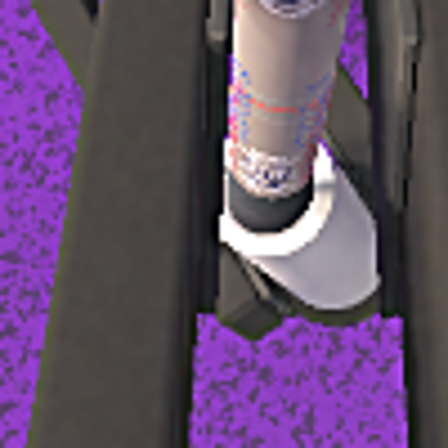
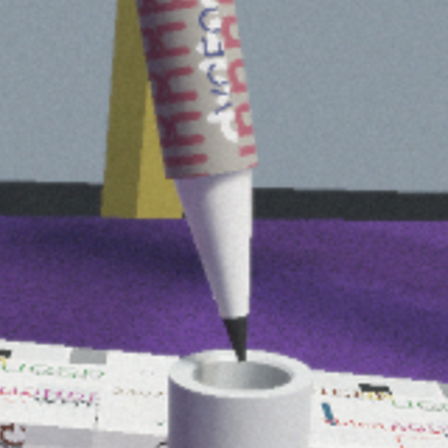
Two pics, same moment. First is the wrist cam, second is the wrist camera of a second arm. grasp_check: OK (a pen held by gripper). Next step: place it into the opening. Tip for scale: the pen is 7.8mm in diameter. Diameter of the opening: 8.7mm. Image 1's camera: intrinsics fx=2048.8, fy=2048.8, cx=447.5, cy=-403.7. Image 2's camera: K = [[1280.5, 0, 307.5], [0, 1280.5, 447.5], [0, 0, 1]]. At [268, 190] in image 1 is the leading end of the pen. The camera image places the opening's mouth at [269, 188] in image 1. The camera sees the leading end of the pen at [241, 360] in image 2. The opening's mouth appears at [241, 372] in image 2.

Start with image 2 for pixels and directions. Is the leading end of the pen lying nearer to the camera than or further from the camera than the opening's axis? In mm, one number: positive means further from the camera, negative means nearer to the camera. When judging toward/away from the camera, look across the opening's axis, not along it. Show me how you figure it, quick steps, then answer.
Image 2: leading end at [241, 360], opening at [241, 372]
Image 1: leading end at [268, 190], opening at [269, 188]
Let g be the gap along the axis, d the offset away from image 2's camera, and s the offset to the right in image 2
s ≈ 0.0 mm
In image 2 it looks 1.0 mm out along the axis: 0.94 g + 0.33 d = 1.0
In image 1 it looks -0.1 mm out along the axis: 0.26 g - 0.93 d + 0.25 s = -0.1
Solving: g = 0.9 mm, d = 0.4 mm
Final answer: 0.4
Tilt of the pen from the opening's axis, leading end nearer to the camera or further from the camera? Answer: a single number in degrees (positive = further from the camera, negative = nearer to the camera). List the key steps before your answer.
If it were straight, the pen would be seen about 71° from end-on
It's seen about 77° from end-on
Its tail end leans 77 - 71 = 6° further from the camera, so its leading end points nearer to the camera
Final answer: -6
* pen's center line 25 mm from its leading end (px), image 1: [276, 131]
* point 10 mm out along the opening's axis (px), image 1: [248, 168]
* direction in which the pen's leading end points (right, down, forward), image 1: [-0.10, 0.46, 0.88]
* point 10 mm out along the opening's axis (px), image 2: [245, 259]
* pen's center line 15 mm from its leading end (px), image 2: [214, 186]
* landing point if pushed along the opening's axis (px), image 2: [241, 371]
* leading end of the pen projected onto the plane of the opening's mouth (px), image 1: [270, 191]
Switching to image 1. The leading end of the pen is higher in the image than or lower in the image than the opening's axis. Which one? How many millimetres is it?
0.3 mm lower
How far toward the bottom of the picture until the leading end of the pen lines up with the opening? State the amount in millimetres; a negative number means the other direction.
-0.3
